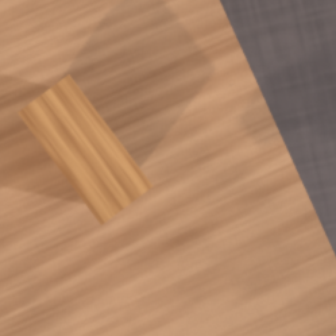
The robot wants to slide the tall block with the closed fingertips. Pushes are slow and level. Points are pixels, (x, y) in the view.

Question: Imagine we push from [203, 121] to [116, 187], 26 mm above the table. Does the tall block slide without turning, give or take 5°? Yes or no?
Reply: No
